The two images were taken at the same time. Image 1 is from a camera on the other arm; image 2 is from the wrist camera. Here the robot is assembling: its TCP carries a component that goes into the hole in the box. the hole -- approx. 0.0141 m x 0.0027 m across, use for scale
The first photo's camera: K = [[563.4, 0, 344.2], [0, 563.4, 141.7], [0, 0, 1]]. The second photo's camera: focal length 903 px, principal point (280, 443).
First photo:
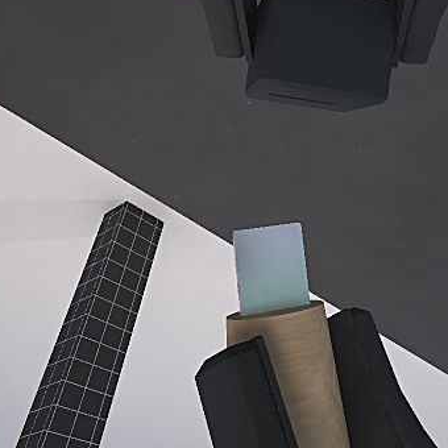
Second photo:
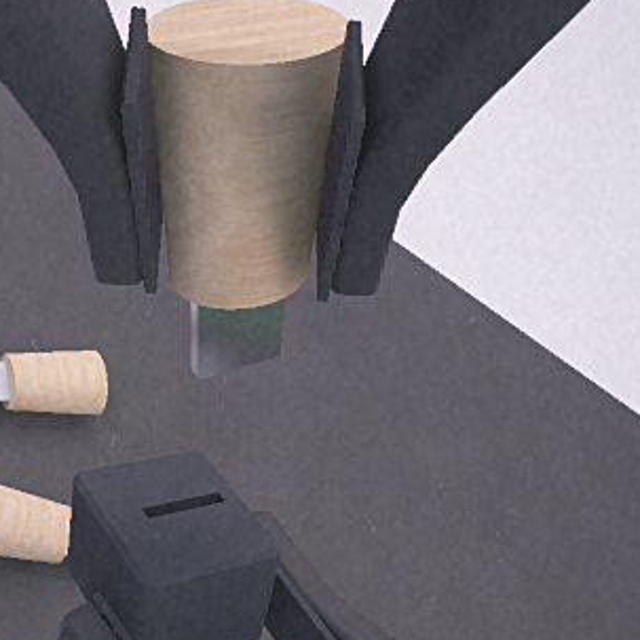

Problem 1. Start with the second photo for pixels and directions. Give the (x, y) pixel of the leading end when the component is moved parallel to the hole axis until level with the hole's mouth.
(210, 506)
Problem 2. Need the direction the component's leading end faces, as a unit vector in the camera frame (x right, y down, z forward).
[-0.06, 0.70, 0.72]
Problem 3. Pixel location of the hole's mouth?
(184, 505)
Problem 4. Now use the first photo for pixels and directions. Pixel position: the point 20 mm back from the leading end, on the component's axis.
(277, 328)
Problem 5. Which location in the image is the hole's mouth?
(301, 99)
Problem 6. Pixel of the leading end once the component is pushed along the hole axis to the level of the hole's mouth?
(283, 95)
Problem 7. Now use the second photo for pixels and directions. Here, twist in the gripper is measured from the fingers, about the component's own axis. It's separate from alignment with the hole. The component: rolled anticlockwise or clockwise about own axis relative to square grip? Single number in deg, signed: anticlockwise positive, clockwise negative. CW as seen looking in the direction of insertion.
27.0
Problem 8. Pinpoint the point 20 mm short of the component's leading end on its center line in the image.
(240, 249)
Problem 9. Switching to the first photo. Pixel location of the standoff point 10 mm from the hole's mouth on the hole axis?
(295, 147)
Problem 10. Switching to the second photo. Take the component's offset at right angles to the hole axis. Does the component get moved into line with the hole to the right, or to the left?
left
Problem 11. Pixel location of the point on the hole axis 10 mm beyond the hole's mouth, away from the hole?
(192, 454)
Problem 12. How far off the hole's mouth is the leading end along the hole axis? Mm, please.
27 mm
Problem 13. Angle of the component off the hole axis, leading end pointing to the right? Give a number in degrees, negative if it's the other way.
6.2
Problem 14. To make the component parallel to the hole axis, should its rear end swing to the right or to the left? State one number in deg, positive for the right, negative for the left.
6.2
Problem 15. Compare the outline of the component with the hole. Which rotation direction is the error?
Clockwise
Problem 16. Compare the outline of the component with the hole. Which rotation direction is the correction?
Counterclockwise
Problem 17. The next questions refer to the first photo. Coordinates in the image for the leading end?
(266, 226)
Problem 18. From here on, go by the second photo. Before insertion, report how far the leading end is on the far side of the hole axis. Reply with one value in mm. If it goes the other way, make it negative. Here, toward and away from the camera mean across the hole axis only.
1
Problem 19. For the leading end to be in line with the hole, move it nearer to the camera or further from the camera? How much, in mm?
nearer, 1 mm
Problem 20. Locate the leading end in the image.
(236, 363)
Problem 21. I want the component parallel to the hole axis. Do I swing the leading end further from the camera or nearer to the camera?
nearer
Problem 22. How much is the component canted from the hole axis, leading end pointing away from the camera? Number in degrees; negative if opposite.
13.5
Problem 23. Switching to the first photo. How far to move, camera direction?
2 mm away from the camera.
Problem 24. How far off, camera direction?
2 mm too close to the camera.
